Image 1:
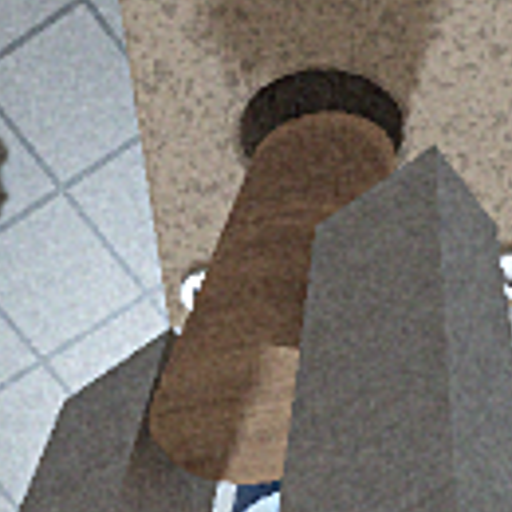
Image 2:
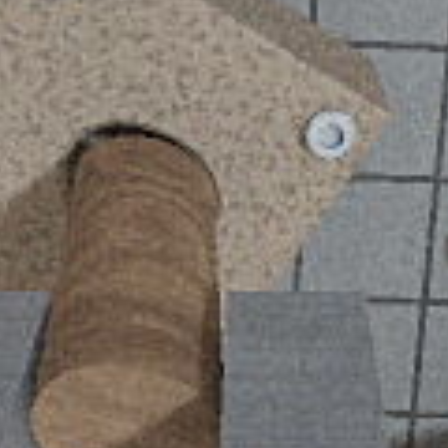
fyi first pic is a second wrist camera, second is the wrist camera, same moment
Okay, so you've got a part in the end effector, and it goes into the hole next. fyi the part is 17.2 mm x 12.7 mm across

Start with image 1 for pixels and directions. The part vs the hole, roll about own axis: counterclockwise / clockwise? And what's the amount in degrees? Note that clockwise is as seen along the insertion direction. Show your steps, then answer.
Across its tip, its midline runs from (252, 182) to (393, 149)
Matched to the hole, that would run from (249, 169) to (395, 162)
So it's rolled about 11° counterclockwise
So: Counterclockwise, 11°

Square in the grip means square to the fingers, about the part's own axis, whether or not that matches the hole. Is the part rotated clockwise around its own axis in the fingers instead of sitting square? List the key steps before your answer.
Across its tip, its midline runs from (252, 182) to (393, 149)
Square in the fingers, that would run from (265, 205) to (381, 125)
So it's rolled about 21° clockwise
So: Yes

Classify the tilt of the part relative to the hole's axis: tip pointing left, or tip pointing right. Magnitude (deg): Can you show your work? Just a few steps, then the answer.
Tip at (322, 166)
50 mm back along its center line: (264, 367)
If it were straight, that would be at (285, 365)
The difference has a component of 20.1 px left
At about 11.65 px/mm, that's 20.1 / 11.65 = 1.7 mm
Its tail end leans asin(1.7 / 50) = 2° that way, so its tip points right
So: Right, 2°

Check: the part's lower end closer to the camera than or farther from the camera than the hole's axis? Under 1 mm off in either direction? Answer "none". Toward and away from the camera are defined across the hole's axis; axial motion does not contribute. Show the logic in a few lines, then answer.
Image 1: tip at (322, 166), hole at (321, 133)
Image 2: tip at (145, 188), hole at (139, 191)
Let g be the gap along the axis, d the offset away from image 1's camera, and s the offset to the right in image 1
s ≈ 0.9 mm
In image 1 it looks 3.6 mm out along the axis: 0.33 g + 0.94 d - 0.01 s = 3.6
In image 2 it looks -0.5 mm out along the axis: 0.35 g - 0.75 d - 0.56 s = -0.5
Solving: g = 4.7 mm, d = 2.2 mm
So: Farther

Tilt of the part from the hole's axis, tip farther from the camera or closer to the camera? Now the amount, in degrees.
Closer, 1°

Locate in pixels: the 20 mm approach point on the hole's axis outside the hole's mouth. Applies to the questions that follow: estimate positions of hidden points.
(309, 194)

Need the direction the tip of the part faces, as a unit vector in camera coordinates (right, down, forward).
[0.05, -0.43, 0.90]

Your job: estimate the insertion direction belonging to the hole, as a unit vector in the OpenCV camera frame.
[0.02, -0.43, 0.90]

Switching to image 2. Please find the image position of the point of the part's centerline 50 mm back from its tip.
(133, 385)

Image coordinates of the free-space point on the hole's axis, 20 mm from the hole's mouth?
(129, 252)

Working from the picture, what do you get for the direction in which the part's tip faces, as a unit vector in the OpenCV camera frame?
[-0.05, -0.45, 0.89]

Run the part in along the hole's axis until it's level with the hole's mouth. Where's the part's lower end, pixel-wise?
(147, 175)

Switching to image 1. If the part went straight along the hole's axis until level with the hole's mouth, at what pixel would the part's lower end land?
(325, 152)
